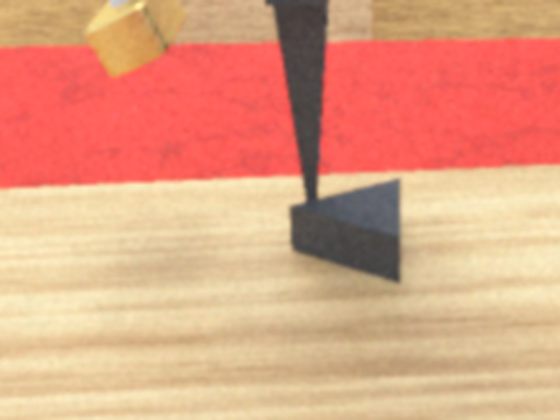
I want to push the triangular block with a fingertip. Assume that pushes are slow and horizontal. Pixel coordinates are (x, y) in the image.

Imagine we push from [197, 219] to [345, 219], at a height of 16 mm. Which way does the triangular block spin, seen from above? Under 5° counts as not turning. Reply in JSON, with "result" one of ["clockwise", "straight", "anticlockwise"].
{"result": "straight"}
